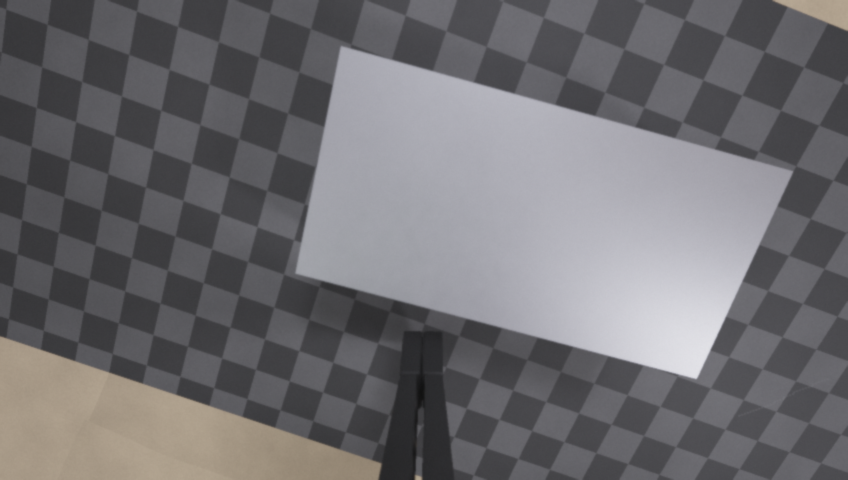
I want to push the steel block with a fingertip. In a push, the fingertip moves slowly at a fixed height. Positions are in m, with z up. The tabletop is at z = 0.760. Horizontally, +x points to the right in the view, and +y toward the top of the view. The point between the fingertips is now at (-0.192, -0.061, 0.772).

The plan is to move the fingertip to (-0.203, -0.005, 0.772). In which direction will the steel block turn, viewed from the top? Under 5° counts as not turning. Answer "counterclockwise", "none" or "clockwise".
clockwise

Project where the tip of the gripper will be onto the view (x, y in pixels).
(390, 186)

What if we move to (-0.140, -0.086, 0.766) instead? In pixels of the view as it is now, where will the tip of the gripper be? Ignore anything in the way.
(563, 405)

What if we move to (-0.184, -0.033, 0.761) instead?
(447, 263)

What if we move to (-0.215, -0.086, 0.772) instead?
(360, 413)

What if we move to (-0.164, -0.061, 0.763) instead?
(501, 337)
